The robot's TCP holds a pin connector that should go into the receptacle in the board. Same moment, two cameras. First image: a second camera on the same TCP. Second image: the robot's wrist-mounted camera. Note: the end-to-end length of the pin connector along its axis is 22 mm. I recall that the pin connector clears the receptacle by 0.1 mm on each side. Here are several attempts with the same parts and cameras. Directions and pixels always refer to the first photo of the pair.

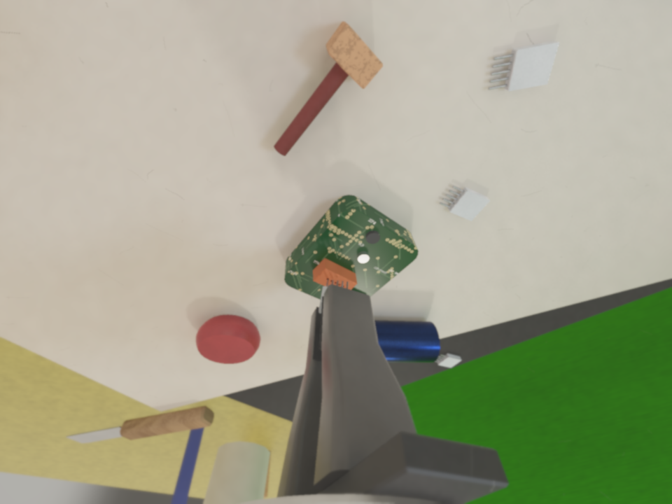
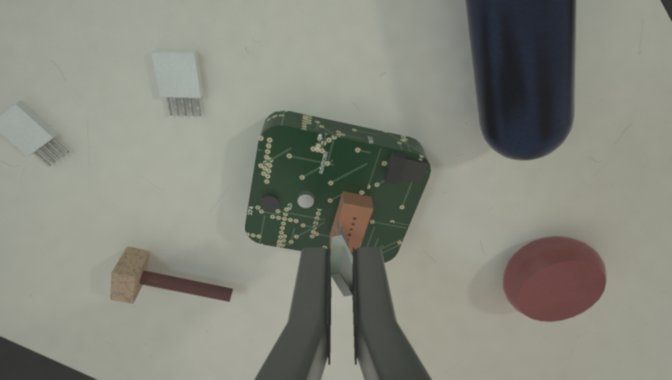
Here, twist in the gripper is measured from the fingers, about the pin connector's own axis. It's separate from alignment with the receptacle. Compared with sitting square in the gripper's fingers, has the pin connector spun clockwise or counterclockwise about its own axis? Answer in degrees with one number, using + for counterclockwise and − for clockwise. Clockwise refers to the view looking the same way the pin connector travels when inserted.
18.4
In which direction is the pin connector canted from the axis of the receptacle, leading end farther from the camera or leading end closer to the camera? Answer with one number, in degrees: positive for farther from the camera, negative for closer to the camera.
8.3
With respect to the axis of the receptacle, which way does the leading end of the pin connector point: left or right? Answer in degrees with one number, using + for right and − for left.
8.4
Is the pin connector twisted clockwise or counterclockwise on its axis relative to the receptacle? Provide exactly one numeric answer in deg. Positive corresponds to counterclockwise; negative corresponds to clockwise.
32.7
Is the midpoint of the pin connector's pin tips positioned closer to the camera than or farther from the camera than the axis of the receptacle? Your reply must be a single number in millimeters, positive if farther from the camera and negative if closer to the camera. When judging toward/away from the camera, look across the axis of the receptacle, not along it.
-2.5

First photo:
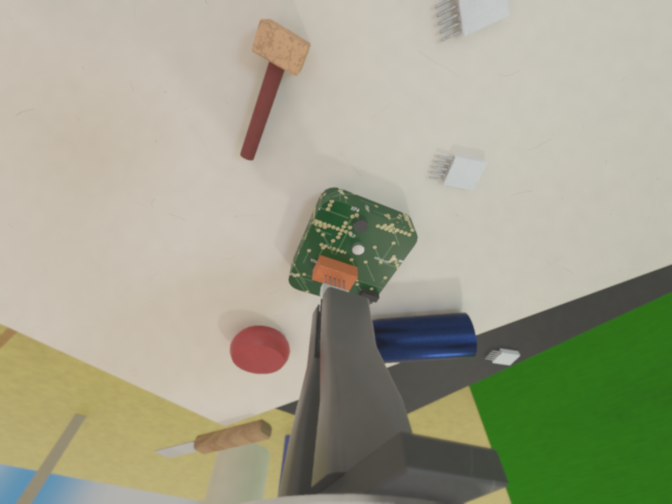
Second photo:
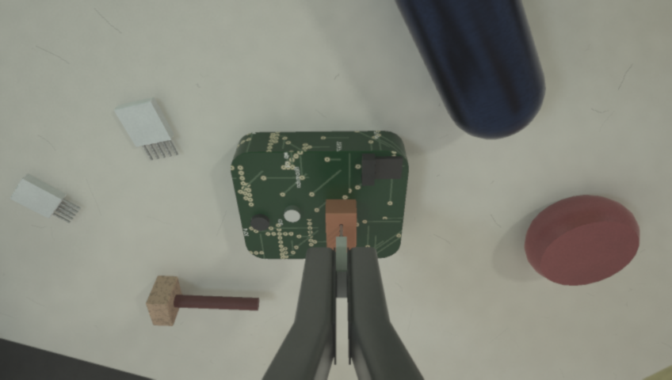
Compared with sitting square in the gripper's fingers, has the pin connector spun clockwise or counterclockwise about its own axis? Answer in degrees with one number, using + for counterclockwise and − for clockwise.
0.0
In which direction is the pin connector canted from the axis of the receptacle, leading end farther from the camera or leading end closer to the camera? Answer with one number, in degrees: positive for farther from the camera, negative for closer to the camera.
0.0
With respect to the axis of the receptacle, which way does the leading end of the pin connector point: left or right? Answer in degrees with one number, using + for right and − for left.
0.0
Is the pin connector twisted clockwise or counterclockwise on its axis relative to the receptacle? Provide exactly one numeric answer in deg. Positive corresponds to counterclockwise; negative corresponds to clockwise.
0.0
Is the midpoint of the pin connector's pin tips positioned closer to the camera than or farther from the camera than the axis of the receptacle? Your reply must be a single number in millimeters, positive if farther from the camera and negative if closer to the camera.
0.0

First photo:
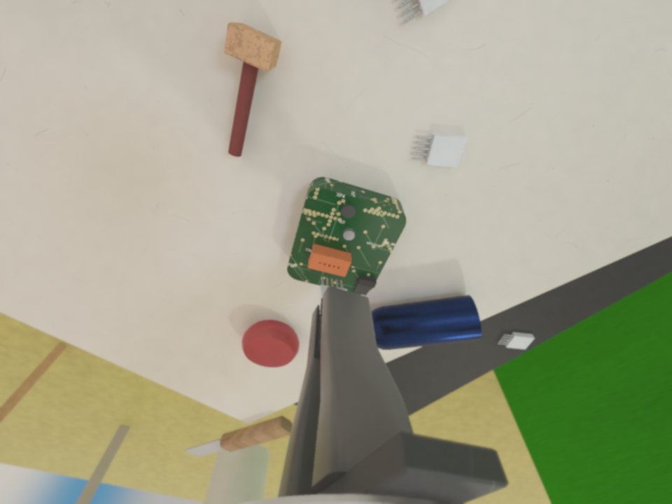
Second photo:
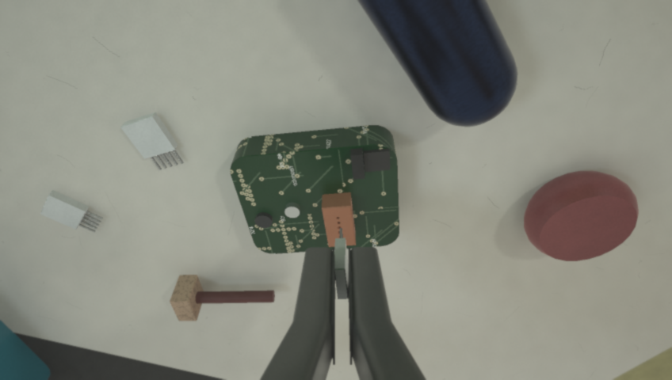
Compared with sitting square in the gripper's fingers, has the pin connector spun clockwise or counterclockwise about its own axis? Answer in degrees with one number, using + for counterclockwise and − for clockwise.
4.5
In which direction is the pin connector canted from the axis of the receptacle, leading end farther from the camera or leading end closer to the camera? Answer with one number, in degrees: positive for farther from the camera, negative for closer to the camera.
-1.4
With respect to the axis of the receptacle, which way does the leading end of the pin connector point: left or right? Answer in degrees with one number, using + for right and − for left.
-6.4
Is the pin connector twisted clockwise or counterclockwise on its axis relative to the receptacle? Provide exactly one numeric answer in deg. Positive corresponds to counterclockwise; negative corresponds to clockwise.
-1.2
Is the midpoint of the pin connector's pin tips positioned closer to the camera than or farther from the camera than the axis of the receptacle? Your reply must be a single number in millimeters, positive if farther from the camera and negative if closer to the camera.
1.8
